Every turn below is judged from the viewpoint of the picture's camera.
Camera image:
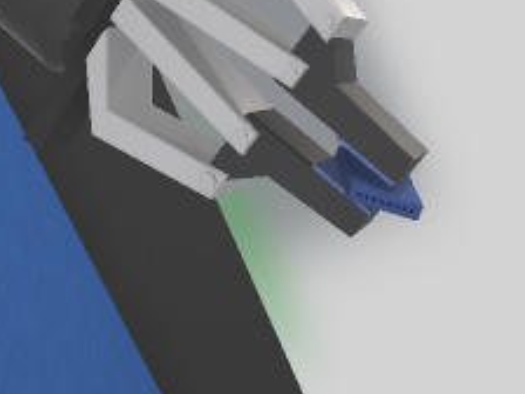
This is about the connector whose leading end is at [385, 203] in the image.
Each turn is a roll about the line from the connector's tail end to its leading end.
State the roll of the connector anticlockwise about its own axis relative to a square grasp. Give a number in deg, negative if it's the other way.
16
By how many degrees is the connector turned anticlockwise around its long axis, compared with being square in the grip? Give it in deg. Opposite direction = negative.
16
